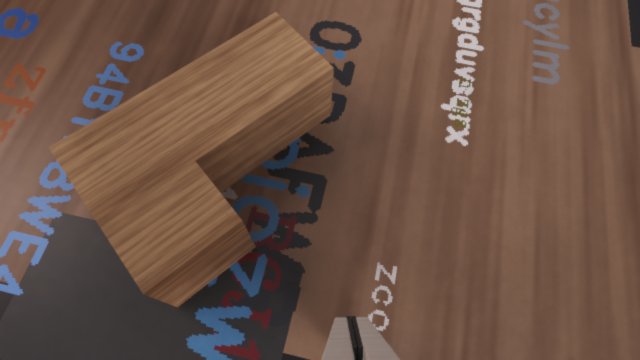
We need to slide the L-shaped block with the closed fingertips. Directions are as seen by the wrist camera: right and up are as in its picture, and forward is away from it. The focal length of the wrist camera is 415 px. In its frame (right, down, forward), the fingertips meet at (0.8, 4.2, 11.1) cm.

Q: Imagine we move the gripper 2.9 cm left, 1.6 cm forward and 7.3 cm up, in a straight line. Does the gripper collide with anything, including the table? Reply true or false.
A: true
